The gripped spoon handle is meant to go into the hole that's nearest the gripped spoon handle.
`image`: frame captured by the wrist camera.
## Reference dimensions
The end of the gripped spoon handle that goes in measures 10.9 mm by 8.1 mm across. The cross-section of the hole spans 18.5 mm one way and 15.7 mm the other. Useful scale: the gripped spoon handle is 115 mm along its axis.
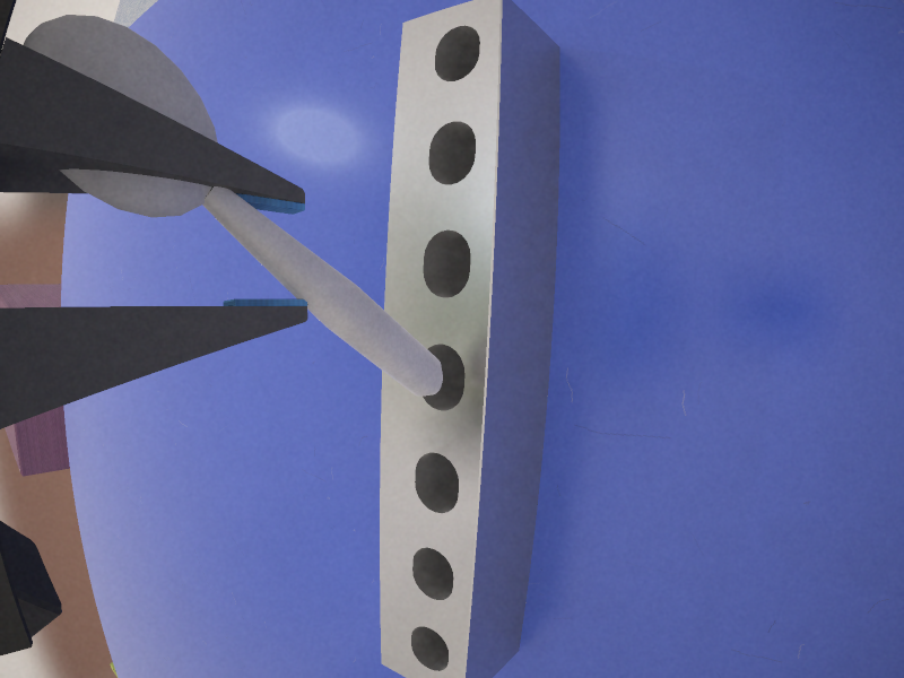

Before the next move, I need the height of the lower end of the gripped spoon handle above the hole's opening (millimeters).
10
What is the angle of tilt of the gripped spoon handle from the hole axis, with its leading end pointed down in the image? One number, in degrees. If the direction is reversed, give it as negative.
31.2
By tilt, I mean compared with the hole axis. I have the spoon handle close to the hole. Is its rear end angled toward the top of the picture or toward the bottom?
Top
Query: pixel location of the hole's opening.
[440, 377]
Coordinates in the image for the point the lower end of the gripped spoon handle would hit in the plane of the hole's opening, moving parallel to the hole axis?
[456, 378]
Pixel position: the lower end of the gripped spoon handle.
[434, 383]
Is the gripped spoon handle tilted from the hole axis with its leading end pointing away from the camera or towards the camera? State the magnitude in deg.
8.0° away
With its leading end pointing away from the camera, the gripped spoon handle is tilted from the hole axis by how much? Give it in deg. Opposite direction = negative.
8.0
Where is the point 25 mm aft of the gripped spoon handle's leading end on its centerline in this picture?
[375, 334]
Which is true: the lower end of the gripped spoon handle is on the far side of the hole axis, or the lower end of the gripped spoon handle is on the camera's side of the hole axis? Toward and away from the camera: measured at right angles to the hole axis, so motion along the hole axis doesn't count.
camera's side
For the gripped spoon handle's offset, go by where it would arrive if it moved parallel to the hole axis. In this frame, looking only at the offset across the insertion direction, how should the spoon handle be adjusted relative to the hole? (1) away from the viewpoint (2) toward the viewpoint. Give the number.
1
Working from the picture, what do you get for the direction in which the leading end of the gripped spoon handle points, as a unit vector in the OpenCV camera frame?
[0.49, 0.49, 0.72]
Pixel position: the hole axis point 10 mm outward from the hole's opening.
[418, 381]
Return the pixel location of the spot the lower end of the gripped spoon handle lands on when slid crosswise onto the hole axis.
[418, 381]
